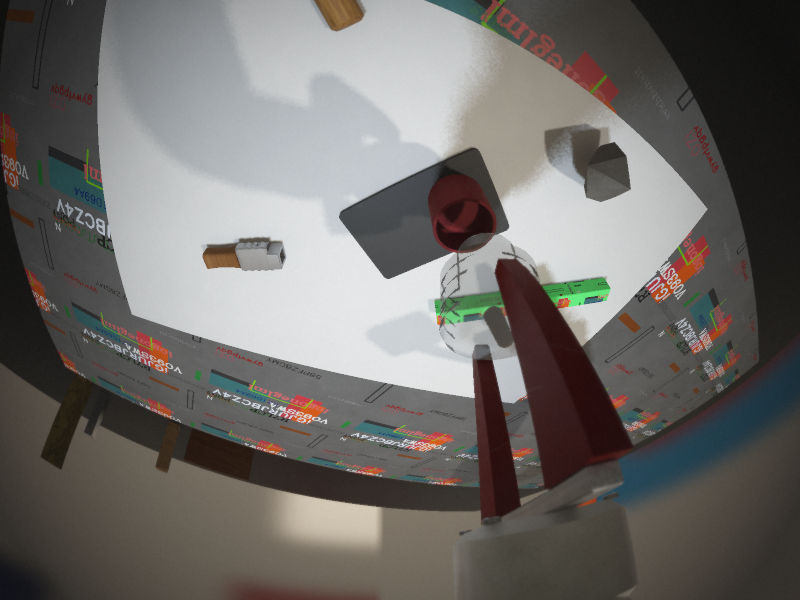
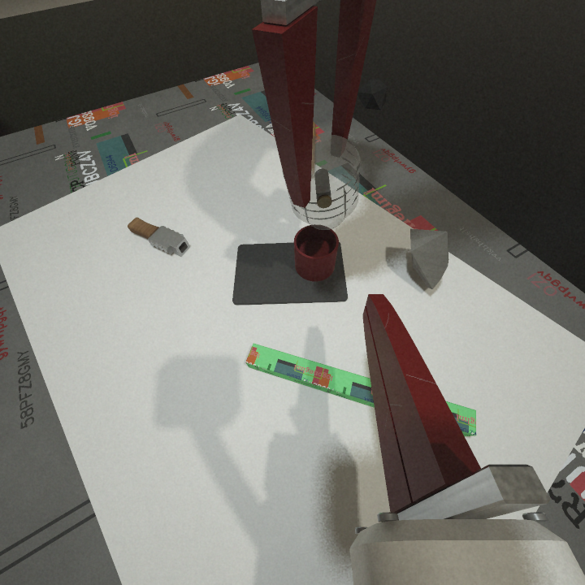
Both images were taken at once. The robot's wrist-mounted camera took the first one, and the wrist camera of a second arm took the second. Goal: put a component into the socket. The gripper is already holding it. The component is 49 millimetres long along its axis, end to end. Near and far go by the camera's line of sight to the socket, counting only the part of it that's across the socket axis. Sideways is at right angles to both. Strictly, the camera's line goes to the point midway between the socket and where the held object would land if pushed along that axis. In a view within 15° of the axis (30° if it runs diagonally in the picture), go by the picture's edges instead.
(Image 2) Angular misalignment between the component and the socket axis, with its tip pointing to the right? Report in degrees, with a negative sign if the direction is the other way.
8
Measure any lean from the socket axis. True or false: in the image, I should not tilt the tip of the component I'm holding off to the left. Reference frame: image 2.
False
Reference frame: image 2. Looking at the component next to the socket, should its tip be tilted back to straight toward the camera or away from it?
Its tip should be tilted back toward the camera.
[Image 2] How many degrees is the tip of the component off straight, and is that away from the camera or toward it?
5°, away from the camera
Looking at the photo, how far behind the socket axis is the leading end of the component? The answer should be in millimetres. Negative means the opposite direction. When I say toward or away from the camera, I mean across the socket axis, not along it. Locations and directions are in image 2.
1
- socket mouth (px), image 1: [465, 227]
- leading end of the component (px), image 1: [485, 253]
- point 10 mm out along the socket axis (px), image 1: [468, 236]
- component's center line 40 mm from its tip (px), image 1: [493, 318]
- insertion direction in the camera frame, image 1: [-0.01, -0.70, 0.71]
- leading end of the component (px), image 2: [325, 214]
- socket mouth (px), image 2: [316, 241]
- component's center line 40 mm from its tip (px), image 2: [321, 171]
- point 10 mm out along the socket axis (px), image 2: [316, 232]
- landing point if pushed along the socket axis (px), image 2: [323, 240]
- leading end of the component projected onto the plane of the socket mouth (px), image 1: [474, 223]
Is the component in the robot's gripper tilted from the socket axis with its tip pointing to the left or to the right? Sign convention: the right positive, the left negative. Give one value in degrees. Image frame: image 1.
8
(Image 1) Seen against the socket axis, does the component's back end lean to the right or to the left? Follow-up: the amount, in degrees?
left, 8 degrees
